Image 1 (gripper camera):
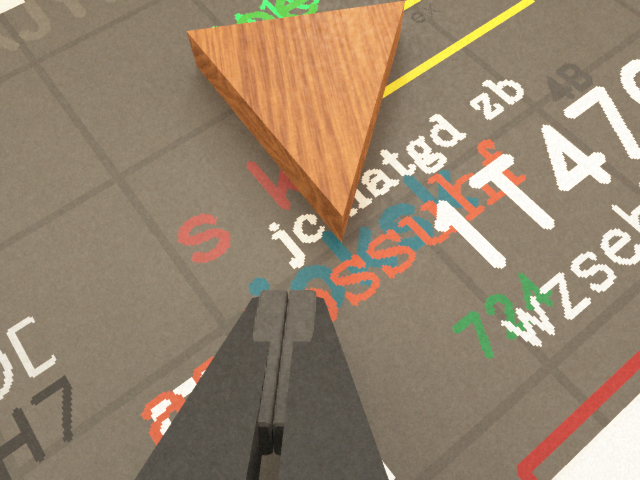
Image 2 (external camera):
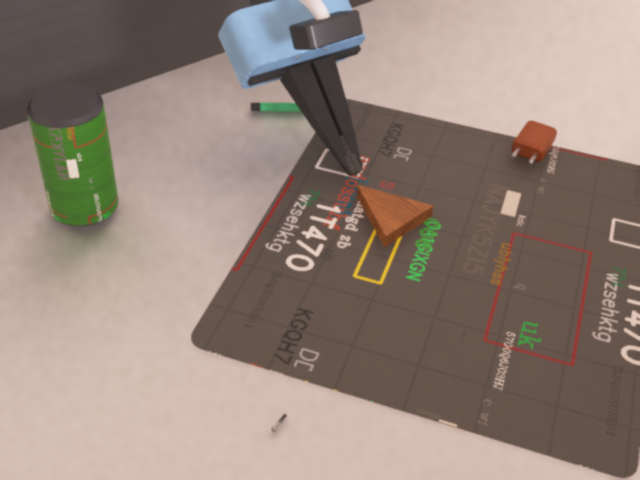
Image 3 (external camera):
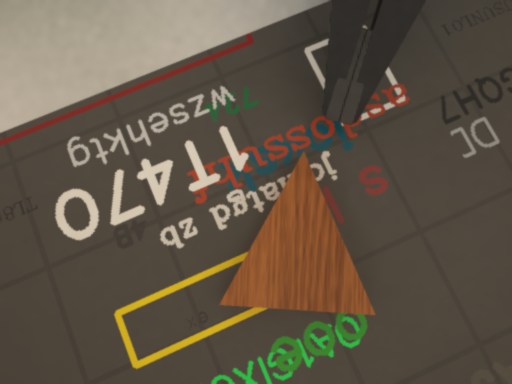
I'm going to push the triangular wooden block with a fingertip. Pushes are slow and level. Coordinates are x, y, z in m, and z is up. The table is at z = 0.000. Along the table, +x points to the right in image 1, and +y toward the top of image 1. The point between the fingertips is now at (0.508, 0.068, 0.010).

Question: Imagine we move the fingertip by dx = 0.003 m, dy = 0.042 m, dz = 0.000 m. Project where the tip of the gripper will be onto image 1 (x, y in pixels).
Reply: (304, 157)

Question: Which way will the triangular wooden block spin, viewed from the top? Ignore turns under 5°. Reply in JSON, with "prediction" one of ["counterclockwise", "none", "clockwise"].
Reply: {"prediction": "counterclockwise"}
